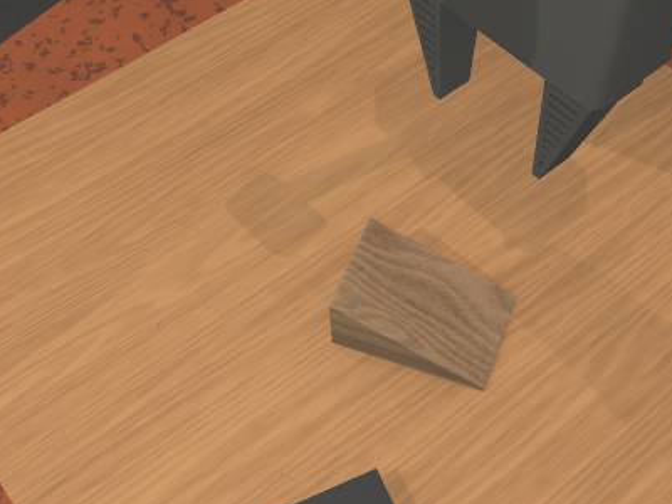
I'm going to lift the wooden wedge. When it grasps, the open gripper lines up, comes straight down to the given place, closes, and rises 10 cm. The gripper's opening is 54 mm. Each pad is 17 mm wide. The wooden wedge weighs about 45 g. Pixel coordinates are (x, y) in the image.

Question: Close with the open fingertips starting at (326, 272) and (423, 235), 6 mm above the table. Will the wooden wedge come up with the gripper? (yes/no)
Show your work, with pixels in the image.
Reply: Way in: clear.
The fingers overlap it by 27 mm from their tips.
They meet a corner or a slope.
That's too steep for friction to hold.
Answer: no
